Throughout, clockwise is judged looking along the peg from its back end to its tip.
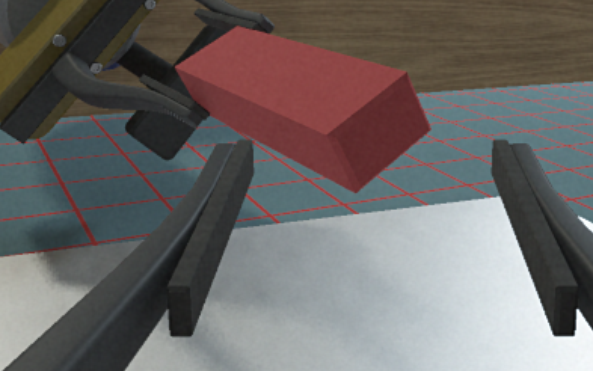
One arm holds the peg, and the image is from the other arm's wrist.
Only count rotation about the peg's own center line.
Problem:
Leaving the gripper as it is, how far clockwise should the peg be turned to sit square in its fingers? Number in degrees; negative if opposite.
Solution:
19
